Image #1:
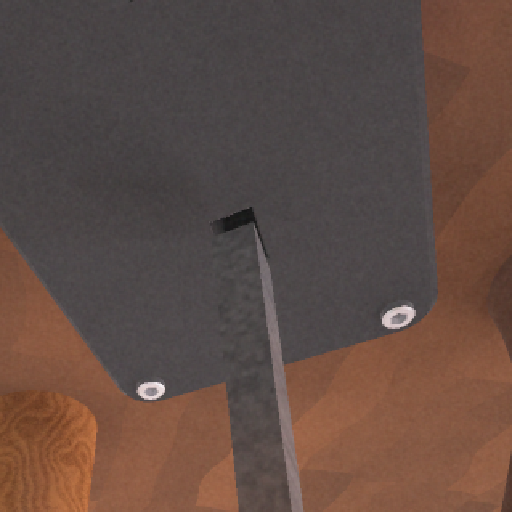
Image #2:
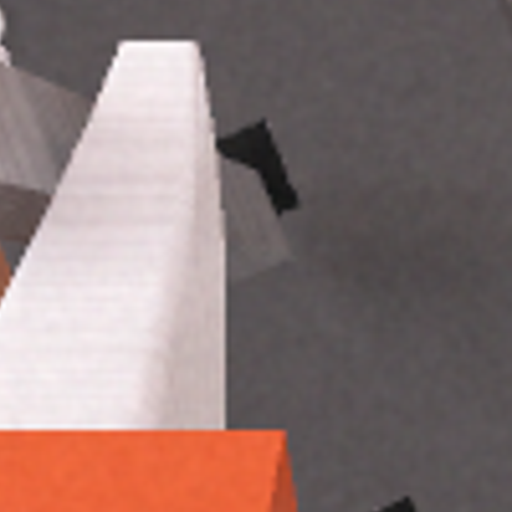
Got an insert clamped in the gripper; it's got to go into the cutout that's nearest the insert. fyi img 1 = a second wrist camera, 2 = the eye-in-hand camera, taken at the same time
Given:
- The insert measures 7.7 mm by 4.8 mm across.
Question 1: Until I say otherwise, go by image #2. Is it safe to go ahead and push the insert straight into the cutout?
No. Move the insert 1.2 mm left and 4.8 mm up in the image. Then guide it straight in.

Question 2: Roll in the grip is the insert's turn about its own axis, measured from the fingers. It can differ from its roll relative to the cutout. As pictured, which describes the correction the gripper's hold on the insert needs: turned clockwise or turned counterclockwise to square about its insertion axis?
It needs to be turned clockwise.
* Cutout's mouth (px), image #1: x=239, y=241
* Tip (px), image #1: x=241, y=255
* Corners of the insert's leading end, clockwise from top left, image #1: x=211, y=237, x=253, y=221, x=270, y=271, x=230, y=285
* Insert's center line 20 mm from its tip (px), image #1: x=259, y=401
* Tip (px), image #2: x=248, y=226
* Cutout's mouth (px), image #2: x=253, y=175
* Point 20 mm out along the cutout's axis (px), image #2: x=203, y=153
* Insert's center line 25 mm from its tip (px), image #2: x=179, y=205
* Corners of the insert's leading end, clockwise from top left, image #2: x=204, y=195, x=257, y=171, x=293, y=257, x=239, y=281
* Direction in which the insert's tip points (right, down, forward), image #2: [0.00, 0.20, 0.98]
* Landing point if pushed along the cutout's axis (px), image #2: x=265, y=231
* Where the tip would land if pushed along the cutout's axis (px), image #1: x=236, y=208

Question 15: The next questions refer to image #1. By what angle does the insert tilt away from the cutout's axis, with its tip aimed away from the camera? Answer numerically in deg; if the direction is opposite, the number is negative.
0
